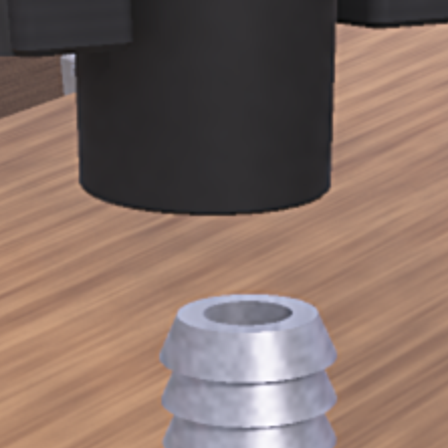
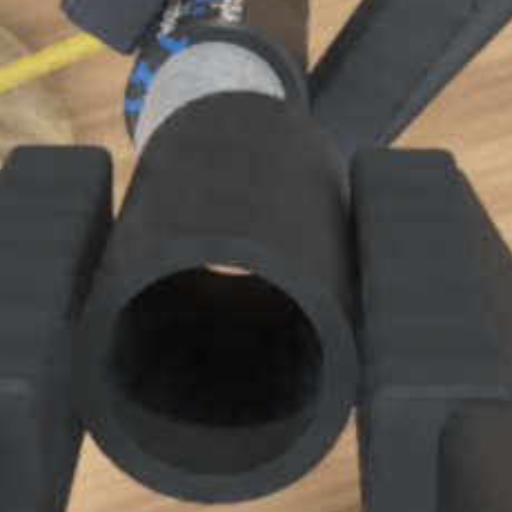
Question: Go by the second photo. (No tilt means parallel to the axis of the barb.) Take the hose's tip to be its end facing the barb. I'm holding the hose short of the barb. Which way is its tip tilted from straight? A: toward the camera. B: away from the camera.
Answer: B
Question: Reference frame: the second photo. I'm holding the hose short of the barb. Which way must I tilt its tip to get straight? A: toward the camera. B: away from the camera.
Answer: A
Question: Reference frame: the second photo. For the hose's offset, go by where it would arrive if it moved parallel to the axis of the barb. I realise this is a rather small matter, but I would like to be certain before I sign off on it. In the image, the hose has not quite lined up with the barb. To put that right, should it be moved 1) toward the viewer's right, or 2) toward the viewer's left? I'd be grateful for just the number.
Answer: 2
